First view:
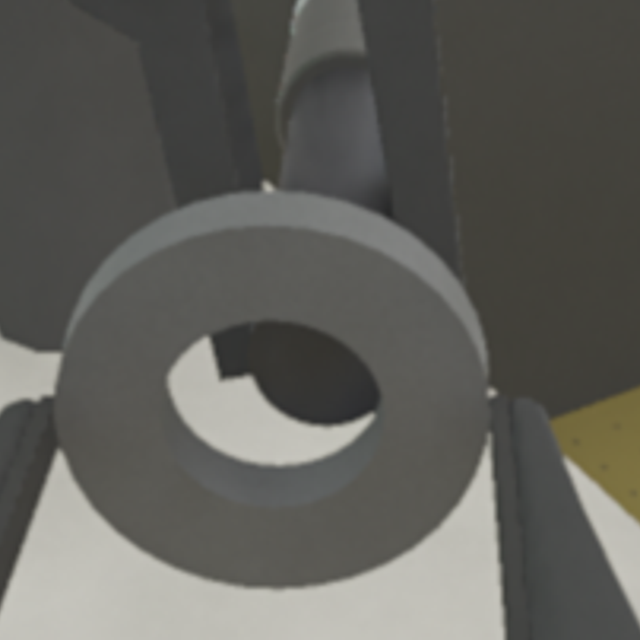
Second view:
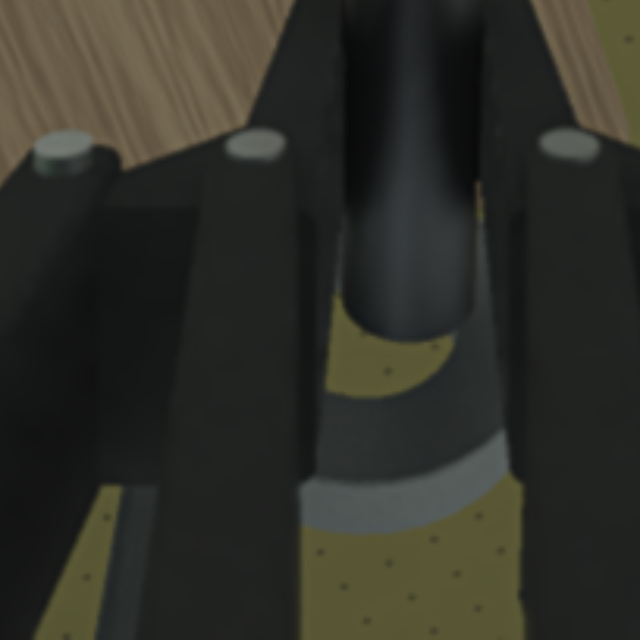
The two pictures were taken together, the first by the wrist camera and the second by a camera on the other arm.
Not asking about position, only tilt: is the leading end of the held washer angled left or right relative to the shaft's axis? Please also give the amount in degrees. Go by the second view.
1° right
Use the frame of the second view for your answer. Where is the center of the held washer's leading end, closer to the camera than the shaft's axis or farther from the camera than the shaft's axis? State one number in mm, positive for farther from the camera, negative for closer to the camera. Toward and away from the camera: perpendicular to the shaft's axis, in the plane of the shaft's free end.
0
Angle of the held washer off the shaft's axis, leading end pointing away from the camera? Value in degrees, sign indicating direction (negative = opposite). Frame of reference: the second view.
-7
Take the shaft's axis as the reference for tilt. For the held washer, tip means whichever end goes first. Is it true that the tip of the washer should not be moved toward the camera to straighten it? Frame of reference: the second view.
Yes
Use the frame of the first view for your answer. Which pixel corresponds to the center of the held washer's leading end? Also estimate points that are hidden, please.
(276,375)
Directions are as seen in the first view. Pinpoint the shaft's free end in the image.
(325,357)
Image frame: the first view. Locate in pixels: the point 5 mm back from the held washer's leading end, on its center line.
(273,408)
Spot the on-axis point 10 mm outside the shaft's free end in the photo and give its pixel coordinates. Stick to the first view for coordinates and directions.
(320,411)
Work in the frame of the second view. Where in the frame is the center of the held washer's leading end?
(366,315)
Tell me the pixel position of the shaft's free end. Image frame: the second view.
(407,293)
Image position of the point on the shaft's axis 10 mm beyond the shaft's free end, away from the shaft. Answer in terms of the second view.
(405,377)
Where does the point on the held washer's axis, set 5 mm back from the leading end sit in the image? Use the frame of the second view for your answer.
(365,353)
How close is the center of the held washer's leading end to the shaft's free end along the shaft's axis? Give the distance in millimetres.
3 mm
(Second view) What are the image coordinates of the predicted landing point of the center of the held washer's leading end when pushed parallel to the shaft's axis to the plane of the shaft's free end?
(367,294)
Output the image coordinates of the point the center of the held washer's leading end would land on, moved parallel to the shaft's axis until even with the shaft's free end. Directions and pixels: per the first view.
(278,361)
